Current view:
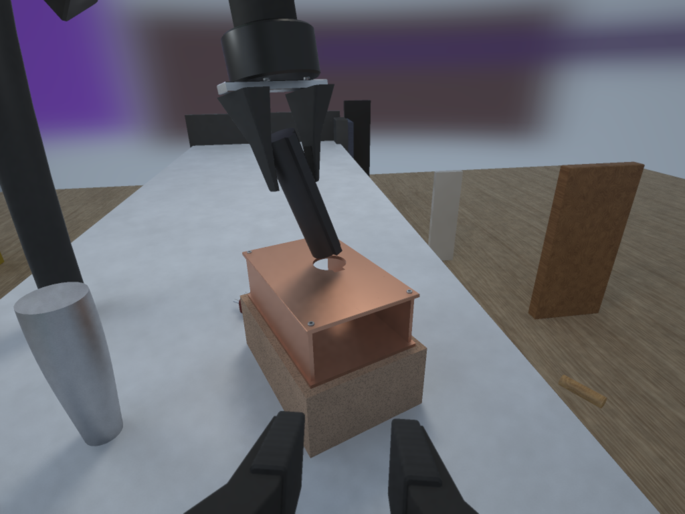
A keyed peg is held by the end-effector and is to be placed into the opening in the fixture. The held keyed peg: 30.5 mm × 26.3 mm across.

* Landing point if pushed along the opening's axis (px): (326, 262)
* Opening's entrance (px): (329, 262)
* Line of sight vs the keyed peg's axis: 60 deg
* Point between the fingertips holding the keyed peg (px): (295, 186)

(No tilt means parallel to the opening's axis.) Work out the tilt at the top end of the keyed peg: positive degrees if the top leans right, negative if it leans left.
-18°

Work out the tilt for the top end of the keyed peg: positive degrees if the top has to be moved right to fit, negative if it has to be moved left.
+18°

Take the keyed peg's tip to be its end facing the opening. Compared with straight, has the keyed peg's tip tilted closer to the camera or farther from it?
Farther from the camera.
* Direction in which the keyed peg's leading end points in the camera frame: [0.32, 0.79, 0.53]

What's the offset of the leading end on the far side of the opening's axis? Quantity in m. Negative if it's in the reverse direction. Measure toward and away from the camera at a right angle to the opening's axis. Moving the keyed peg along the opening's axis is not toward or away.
-0.0001
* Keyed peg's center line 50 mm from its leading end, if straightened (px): (324, 192)
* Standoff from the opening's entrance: 0.0128 m
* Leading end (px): (326, 249)

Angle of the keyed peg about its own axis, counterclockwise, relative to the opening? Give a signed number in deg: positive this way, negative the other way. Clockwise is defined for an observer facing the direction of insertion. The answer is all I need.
15
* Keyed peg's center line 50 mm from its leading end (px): (304, 199)
